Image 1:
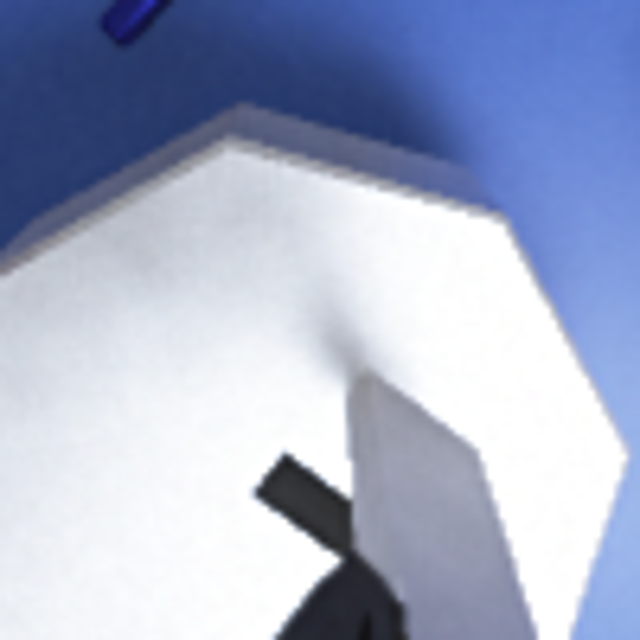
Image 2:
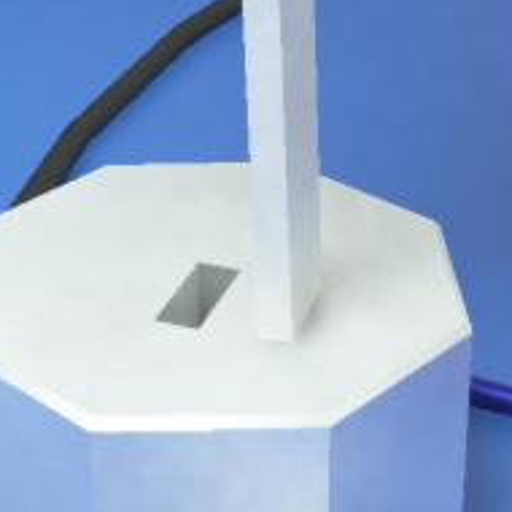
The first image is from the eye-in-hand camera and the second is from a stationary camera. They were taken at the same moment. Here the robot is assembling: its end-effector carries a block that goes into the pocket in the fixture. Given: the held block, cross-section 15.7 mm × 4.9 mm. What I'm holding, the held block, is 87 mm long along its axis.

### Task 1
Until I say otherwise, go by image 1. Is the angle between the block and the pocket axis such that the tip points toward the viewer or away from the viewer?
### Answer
toward
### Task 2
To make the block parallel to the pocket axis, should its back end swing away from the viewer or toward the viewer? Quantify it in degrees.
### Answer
toward, 3°
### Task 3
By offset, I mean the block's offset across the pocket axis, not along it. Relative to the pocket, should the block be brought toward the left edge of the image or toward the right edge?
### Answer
It should be brought toward the left edge.
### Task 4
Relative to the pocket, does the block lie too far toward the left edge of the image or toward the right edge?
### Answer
It lies too far toward the right edge.
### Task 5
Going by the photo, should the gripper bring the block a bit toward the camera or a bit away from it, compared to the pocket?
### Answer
A bit away from the camera, 10 mm.
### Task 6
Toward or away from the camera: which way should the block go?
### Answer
Away from the camera
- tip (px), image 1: [411, 423]
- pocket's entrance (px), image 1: [328, 517]
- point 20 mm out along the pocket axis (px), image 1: [331, 576]
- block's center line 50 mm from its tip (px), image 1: [448, 595]
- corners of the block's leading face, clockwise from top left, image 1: [367, 367], [480, 445], [454, 478], [341, 401]
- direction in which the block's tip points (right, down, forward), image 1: [-0.08, -0.29, 0.95]
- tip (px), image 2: [291, 312]
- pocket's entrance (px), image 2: [198, 294]
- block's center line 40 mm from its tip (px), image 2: [281, 54]
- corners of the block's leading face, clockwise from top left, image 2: [290, 281], [322, 285], [292, 344], [258, 339]
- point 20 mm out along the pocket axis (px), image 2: [196, 171]
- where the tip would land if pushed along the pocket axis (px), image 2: [291, 314]
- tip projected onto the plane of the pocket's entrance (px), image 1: [411, 422]
